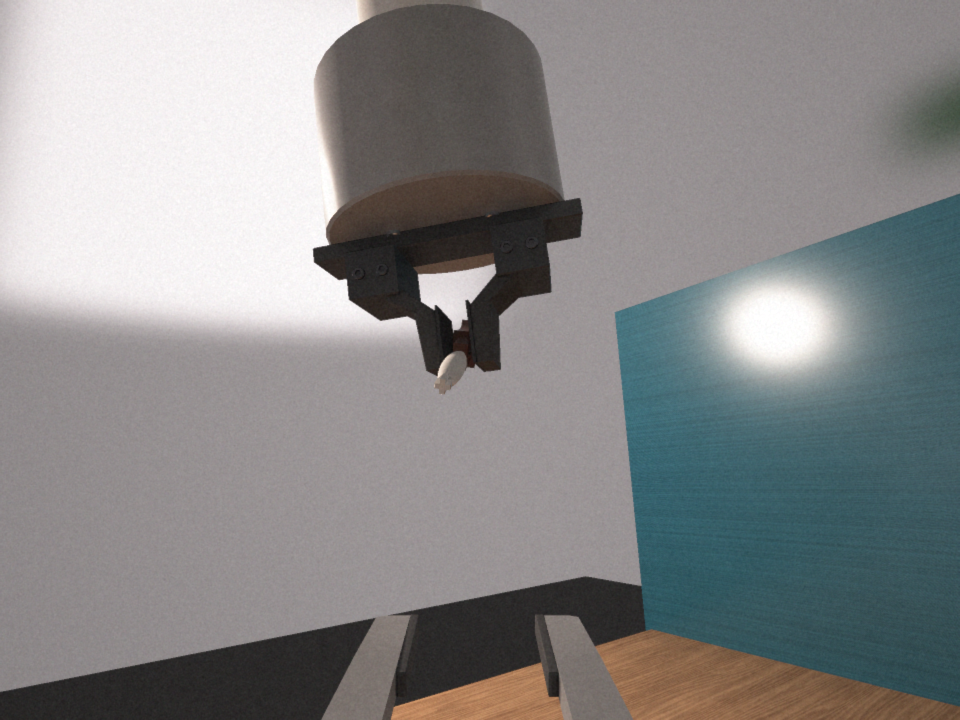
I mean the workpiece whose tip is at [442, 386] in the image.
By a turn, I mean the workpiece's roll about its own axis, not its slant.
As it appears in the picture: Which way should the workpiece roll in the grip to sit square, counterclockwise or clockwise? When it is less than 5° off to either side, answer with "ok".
counterclockwise

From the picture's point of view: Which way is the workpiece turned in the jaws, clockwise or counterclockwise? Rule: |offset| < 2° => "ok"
clockwise

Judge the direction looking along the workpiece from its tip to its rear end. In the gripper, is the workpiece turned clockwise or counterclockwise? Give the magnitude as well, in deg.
clockwise, 16°
